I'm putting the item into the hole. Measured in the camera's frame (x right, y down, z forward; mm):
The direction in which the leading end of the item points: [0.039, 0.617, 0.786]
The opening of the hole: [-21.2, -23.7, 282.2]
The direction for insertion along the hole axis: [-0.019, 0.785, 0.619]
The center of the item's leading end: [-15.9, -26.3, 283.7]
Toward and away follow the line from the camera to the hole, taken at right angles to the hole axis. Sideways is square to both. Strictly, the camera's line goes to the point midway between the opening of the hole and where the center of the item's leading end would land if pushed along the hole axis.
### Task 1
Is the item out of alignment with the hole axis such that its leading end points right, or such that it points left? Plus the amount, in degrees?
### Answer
4° right
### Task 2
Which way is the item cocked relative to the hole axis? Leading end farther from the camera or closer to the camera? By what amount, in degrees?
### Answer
13° farther
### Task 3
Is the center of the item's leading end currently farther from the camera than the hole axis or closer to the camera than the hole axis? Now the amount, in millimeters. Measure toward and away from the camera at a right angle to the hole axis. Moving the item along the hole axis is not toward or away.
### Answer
2.4 mm farther
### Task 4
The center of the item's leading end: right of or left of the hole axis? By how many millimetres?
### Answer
5.5 mm right
